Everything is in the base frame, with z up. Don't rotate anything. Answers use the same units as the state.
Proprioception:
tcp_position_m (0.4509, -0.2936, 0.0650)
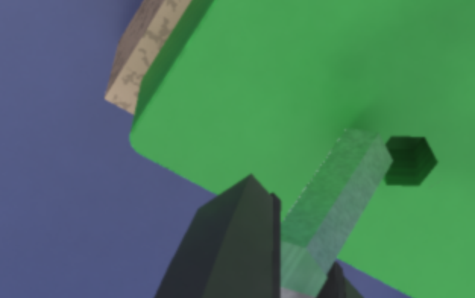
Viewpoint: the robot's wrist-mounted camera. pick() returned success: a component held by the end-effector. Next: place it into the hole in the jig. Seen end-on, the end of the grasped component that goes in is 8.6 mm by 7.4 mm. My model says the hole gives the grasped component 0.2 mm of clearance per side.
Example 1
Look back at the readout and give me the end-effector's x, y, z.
(0.4509, -0.2936, 0.0650)
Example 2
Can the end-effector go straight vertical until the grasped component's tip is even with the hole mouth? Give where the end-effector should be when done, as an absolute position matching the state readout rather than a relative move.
(0.4509, -0.2936, 0.0607)
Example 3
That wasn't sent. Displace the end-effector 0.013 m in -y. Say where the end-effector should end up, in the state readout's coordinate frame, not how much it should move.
(0.4509, -0.3066, 0.0650)
